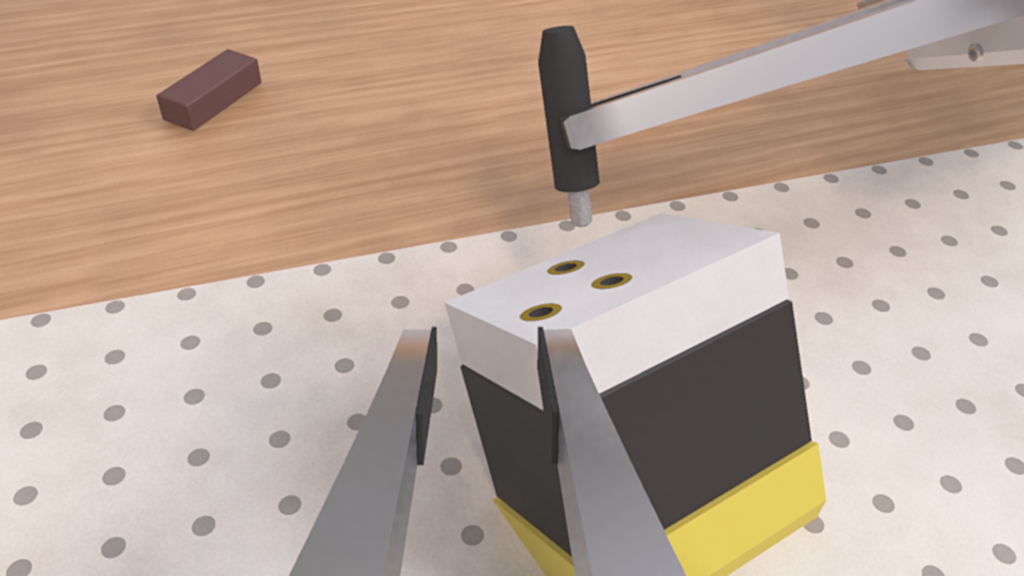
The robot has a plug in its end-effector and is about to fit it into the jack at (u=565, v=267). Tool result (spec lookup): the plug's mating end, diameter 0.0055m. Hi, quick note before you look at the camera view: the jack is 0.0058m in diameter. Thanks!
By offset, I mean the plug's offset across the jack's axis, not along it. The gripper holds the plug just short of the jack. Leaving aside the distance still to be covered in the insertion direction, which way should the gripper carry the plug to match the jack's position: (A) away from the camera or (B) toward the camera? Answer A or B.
B
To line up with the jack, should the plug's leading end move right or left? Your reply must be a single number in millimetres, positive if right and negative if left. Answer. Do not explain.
-6.5
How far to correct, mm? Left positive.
6.5 mm
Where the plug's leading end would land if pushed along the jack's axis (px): (588,254)
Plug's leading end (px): (582,224)
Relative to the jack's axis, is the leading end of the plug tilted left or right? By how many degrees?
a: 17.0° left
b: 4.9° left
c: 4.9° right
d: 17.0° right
b
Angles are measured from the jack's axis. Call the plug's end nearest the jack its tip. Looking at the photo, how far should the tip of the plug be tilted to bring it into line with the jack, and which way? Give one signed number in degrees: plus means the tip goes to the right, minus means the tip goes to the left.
4.9°
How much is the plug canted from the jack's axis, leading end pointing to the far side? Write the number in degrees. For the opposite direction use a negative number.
+6.3
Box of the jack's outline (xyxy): [554, 263, 576, 271]
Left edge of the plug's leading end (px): (574,225)
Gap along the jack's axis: 8.3 mm
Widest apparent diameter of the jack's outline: 23 px
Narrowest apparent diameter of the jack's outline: 7 px
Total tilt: 7.9°
